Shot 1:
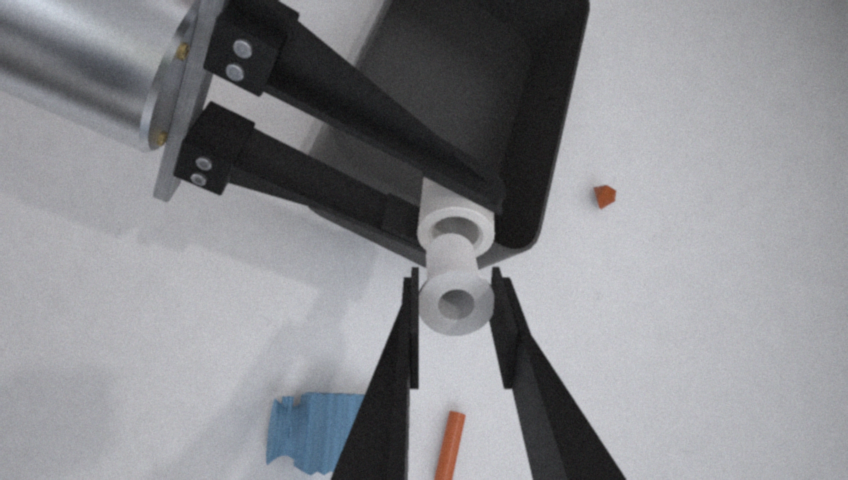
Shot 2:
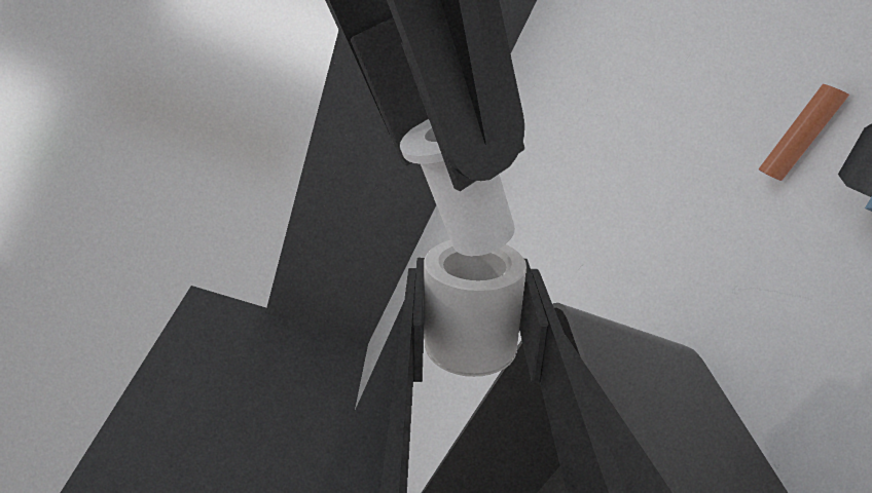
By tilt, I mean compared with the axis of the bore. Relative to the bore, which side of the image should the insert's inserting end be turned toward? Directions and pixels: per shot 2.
Left

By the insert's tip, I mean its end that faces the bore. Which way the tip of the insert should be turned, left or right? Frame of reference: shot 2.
It should be turned to the left.

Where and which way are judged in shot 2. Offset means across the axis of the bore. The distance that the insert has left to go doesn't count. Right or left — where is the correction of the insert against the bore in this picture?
Left

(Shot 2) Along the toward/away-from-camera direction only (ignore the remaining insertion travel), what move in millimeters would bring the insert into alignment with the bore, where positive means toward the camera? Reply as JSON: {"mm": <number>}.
{"mm": -0.7}

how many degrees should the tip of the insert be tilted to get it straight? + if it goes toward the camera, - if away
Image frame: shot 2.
+8.9°
